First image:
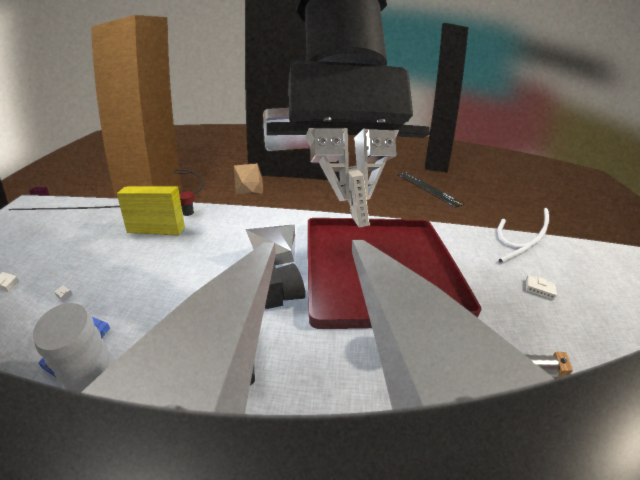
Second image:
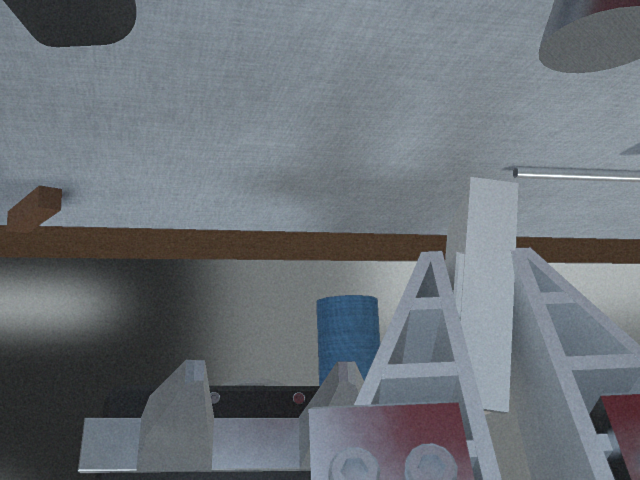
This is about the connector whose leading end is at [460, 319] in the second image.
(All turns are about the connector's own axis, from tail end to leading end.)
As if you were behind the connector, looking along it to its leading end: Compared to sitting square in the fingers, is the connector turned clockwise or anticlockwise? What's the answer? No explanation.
clockwise
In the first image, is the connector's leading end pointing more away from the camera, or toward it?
toward
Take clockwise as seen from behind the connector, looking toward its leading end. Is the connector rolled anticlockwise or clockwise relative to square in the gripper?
clockwise
